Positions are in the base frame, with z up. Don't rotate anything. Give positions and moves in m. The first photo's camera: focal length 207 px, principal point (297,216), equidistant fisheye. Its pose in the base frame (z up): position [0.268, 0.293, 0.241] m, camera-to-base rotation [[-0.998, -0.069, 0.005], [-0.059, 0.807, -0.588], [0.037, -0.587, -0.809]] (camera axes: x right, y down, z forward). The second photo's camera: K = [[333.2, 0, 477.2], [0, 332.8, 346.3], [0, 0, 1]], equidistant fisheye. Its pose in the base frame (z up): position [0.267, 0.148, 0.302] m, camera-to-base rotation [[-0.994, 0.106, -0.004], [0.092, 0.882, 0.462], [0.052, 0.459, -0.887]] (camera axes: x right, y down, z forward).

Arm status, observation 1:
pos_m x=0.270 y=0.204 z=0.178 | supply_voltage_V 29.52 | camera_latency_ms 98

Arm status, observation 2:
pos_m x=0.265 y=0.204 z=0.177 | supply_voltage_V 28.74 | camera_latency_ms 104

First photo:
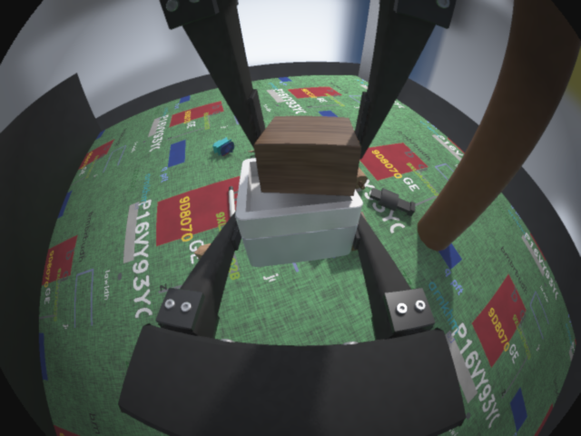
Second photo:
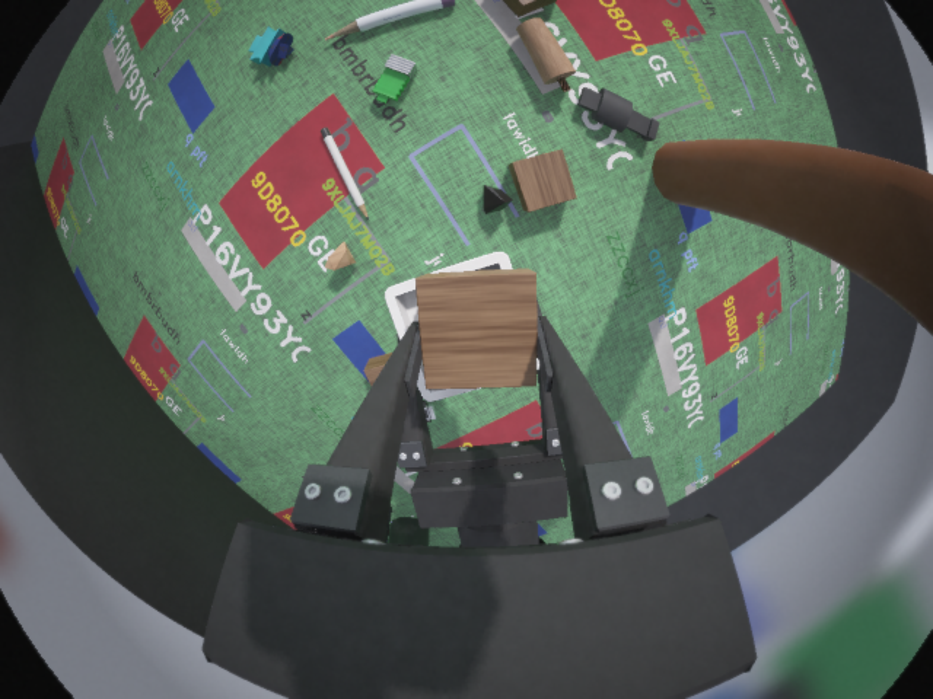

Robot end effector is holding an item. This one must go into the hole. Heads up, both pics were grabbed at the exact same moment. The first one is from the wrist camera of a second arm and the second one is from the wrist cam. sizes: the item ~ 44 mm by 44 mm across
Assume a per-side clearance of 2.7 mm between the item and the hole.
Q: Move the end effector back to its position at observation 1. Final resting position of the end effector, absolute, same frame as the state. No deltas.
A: x=0.270 y=0.204 z=0.178
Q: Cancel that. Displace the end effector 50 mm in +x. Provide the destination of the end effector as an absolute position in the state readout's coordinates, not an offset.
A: x=0.315 y=0.204 z=0.177
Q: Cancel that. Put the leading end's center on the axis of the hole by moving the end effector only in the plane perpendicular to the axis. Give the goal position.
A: x=0.274 y=0.209 z=0.177
